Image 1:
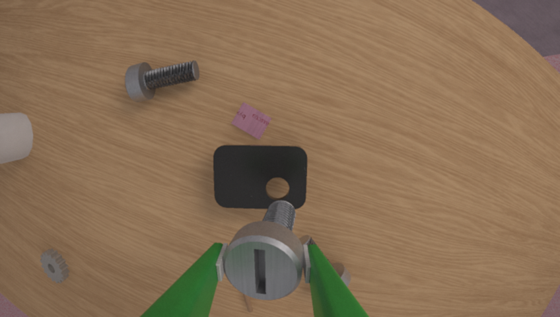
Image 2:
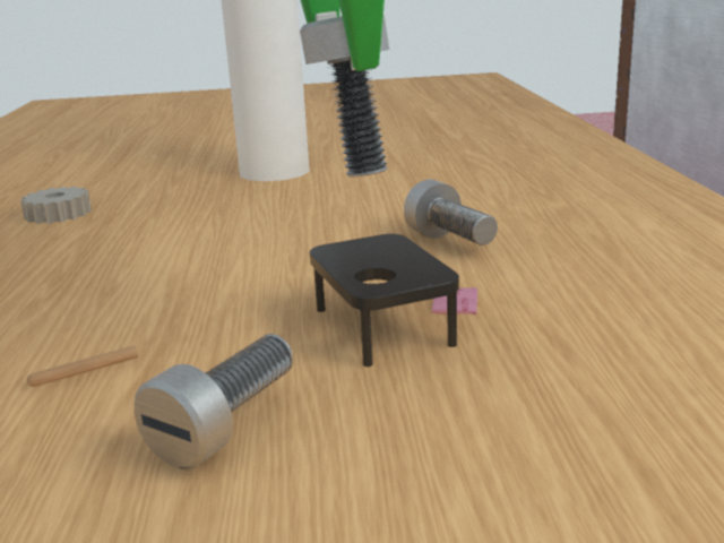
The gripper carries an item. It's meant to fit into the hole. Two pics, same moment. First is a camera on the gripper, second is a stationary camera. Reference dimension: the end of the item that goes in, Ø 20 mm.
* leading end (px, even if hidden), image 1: (281, 213)
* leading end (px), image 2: (367, 172)
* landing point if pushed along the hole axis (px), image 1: (281, 192)
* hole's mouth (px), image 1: (277, 189)
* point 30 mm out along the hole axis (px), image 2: (372, 217)
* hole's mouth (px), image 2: (375, 275)
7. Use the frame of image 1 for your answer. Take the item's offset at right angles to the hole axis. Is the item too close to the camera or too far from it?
Too far
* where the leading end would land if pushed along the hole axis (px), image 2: (372, 278)
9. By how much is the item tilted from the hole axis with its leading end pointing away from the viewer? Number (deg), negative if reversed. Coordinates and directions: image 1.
-4
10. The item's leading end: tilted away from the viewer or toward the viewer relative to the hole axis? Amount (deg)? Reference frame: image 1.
toward, 4 deg
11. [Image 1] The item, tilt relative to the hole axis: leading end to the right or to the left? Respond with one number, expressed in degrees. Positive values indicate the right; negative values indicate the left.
+9
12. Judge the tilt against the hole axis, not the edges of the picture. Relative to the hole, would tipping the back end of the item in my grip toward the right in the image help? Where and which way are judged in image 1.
Yes
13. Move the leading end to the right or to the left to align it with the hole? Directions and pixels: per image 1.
left
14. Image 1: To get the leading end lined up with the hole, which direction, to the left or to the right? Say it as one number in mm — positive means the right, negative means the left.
-3
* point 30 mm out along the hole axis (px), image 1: (277, 199)
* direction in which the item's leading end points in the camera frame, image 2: [0.17, 0.95, 0.26]
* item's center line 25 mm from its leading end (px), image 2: (358, 118)
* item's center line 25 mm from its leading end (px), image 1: (275, 229)
